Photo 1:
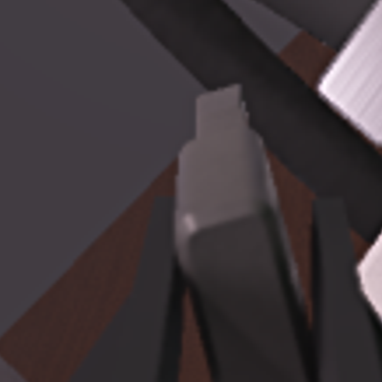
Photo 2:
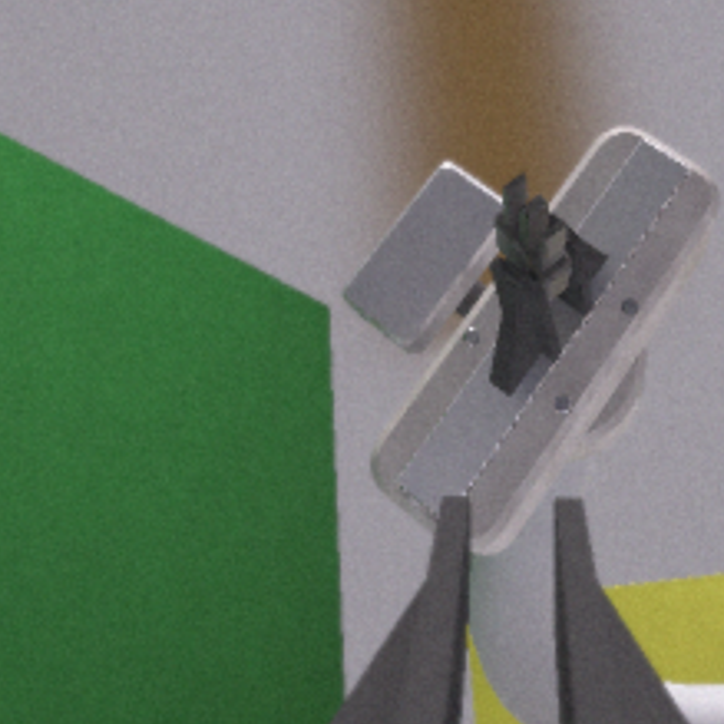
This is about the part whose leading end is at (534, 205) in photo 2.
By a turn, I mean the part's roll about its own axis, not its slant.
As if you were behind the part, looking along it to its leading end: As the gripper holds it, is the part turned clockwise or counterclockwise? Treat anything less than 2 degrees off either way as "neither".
Counterclockwise

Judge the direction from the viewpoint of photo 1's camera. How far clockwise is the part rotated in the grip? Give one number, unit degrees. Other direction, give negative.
-16

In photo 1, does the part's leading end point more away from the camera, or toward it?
Away

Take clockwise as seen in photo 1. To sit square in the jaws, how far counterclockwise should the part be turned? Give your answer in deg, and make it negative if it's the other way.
-16
